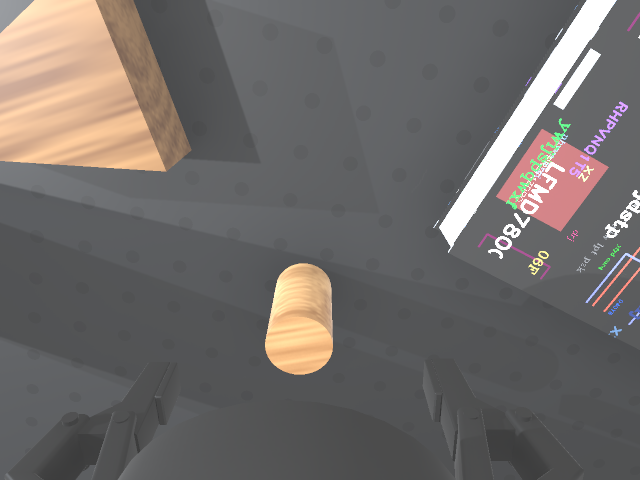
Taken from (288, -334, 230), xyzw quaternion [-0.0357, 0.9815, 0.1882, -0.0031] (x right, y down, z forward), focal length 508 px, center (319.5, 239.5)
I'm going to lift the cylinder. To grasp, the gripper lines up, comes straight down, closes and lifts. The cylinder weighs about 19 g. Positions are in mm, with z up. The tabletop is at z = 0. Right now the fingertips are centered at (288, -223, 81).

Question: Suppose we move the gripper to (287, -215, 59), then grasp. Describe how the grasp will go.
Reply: The fingers miss it, and close on air.
